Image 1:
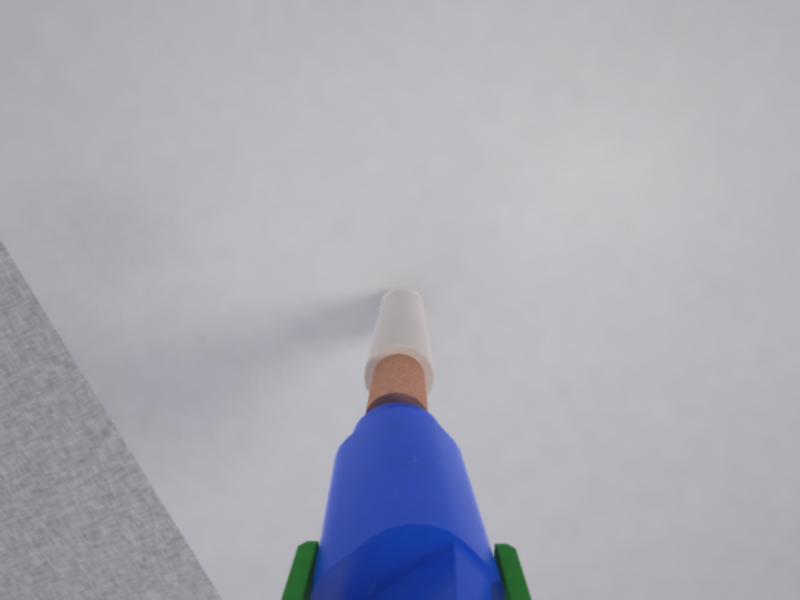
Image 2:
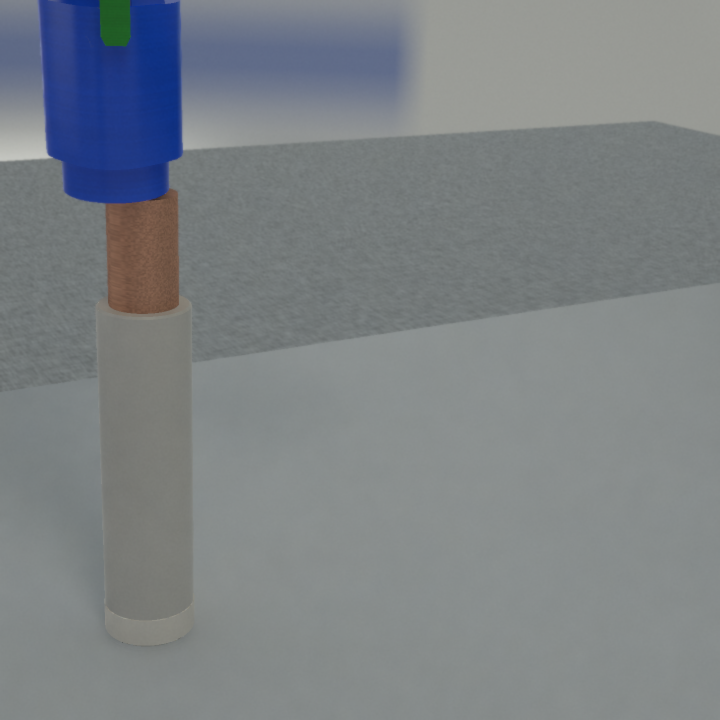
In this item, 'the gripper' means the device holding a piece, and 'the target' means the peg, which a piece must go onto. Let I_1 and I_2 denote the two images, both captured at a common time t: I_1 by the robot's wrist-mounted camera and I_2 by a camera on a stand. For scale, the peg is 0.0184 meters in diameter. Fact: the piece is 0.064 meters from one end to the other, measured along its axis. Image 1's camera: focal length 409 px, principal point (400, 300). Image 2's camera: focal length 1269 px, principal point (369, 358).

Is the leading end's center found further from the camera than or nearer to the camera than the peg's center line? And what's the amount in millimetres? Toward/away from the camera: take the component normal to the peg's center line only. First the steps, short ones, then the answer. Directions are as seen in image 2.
Image 2: leading end at (116, 189), peg at (141, 192)
Image 1: leading end at (397, 444), peg at (396, 422)
Let g be the gap along the axis, d the offset away from image 2's camera, and s the offset to the right in image 2
s ≈ -6.3 mm
In image 2 it looks 0.9 mm out along the axis: 0.98 g + 0.21 d = 0.9
In image 1 it looks 0.5 mm across the axis (right is positive): -1.0 d - 0.06 s = 0.5
Solving: g = 0.9 mm, d = -0.1 mm
Final answer: 0.1 mm nearer

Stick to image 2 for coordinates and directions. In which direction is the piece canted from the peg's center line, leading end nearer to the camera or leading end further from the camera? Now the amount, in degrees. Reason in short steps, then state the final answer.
If it were straight, the piece would be seen about 78° from end-on
It's seen about 74° from end-on
Its tail end leans 78 - 74 = 4° nearer to the camera, so its leading end points further from the camera
Final answer: 4 deg further
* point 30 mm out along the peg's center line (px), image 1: (393, 497)
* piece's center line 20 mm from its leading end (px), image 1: (400, 493)
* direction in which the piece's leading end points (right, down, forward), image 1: [-0.05, -0.25, 0.97]
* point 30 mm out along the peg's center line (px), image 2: (139, 73)
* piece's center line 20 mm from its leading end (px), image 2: (113, 110)
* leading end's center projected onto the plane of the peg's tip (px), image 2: (116, 192)
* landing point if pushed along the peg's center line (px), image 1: (397, 442)

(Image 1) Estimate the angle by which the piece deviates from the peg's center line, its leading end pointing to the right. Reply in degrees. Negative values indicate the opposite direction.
-4
